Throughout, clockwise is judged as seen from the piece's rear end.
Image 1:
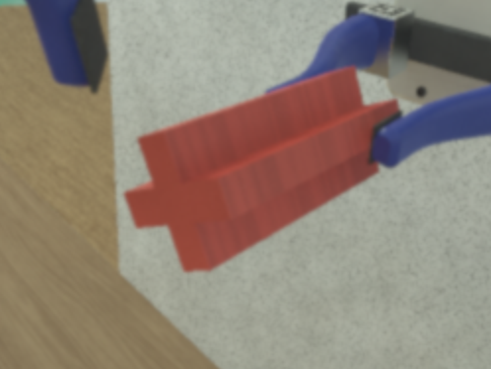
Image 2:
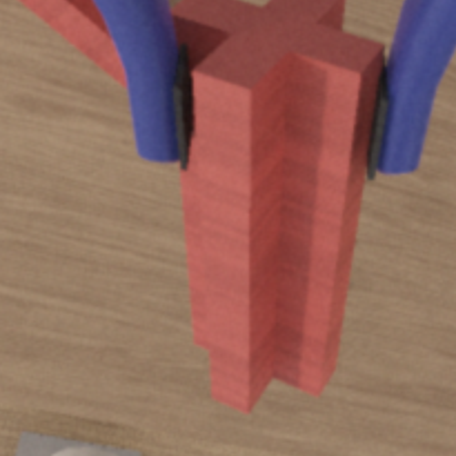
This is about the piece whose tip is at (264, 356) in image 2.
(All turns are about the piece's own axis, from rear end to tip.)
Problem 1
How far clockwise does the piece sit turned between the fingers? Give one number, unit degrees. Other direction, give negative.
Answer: 26
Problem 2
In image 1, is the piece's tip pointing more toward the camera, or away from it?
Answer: toward
